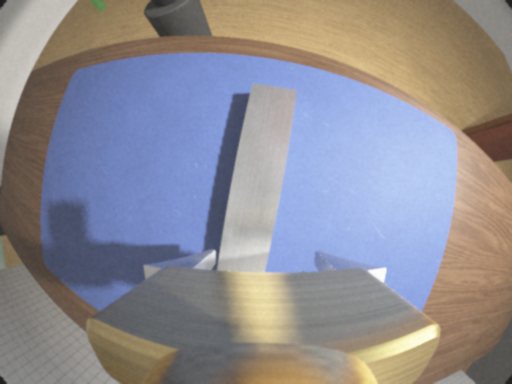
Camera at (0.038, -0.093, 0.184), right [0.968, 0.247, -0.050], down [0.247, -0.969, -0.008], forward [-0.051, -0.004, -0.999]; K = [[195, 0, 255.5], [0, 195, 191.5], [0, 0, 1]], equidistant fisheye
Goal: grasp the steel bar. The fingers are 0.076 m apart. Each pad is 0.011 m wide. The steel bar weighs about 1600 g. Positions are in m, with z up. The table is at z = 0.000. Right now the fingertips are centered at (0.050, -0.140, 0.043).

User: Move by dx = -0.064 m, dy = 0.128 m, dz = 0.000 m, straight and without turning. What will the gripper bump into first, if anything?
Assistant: Nothing
